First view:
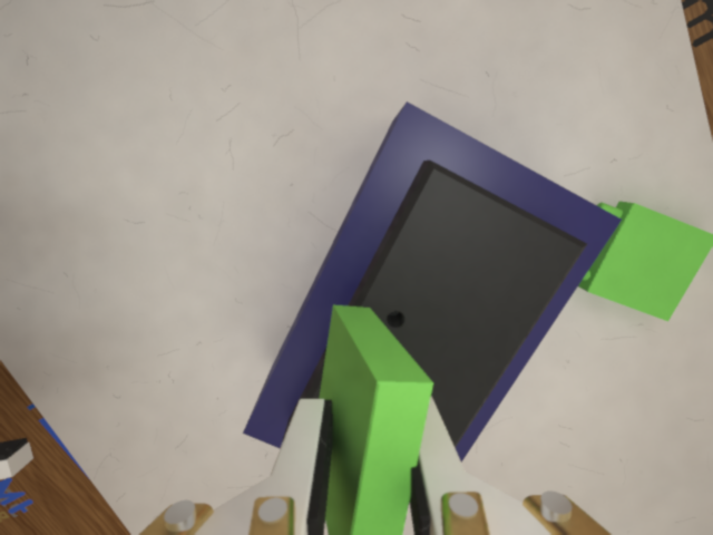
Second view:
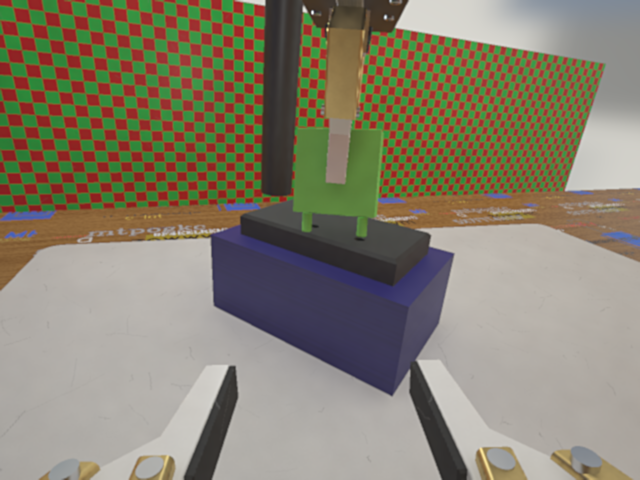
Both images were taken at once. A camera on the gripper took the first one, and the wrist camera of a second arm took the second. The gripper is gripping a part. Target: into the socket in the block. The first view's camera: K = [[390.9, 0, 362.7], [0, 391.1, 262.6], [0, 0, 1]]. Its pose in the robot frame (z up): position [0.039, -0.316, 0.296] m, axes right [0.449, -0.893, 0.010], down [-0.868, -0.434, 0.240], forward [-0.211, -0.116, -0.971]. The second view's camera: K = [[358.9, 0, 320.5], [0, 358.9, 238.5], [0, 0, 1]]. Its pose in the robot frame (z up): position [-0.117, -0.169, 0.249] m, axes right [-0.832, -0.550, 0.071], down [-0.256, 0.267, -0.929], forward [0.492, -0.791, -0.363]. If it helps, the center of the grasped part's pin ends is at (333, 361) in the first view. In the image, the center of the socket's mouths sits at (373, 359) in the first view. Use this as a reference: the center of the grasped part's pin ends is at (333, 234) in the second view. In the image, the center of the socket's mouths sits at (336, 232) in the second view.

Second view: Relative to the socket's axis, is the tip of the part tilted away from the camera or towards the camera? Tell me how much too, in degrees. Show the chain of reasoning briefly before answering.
If it were straight, the part would be seen about 70° from end-on
It's seen about 83° from end-on
Its rear end leans 83 - 70 = 13° away from the camera, so its tip points towards the camera
Answer: 13° towards
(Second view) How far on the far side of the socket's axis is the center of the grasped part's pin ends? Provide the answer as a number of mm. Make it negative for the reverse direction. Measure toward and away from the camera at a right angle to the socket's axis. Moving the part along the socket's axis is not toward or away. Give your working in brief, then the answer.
The second view: tip at (333, 234), socket at (336, 232)
The first view: tip at (333, 361), socket at (373, 359)
Let g be the gap along the axis, d the offset away from the second view's camera, and s the offset to the right in the second view
s ≈ -1.7 mm
In the second view it looks -1.1 mm out along the axis: 0.94 g + 0.34 d = -1.1
In the first view it looks -13.4 mm across the axis (right is positive): 1.0 d - 0.02 s = -13.4
Solving: g = 3.7 mm, d = -13.4 mm
Answer: -13.4
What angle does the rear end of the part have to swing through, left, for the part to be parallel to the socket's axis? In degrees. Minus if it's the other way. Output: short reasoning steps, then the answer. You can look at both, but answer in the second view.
Tip at (333, 234)
20 mm back along its center line: (335, 198)
If it were straight, that would be at (336, 200)
The difference has a component of 0.7 px left
At about 1.79 px/mm, that's 0.7 / 1.79 = 0.4 mm
Its rear end leans asin(0.4 / 20) = 1° that way, so its tip points right
Answer: -1
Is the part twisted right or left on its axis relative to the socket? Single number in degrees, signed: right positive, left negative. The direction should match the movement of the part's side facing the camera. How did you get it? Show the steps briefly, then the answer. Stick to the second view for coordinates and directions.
Across its tip, its midline runs from (302, 231) to (366, 237)
Matched to the socket, that would run from (306, 230) to (363, 238)
So it's rolled about 17° right
Answer: 17
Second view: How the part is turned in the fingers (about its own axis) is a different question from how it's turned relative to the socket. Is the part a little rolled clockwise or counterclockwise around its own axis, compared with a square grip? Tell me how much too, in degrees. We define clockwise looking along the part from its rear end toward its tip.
11° clockwise
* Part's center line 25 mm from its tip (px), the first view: (349, 402)
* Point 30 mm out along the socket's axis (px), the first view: (377, 412)
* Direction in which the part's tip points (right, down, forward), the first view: [-0.25, -0.20, 0.95]
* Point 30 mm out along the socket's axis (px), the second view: (340, 183)
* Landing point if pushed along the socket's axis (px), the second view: (332, 240)
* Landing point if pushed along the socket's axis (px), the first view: (334, 356)
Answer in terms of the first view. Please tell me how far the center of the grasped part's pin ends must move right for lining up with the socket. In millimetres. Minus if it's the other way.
13.5
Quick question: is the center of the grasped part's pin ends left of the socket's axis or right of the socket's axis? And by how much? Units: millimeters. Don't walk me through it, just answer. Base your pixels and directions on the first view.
13.5 mm left
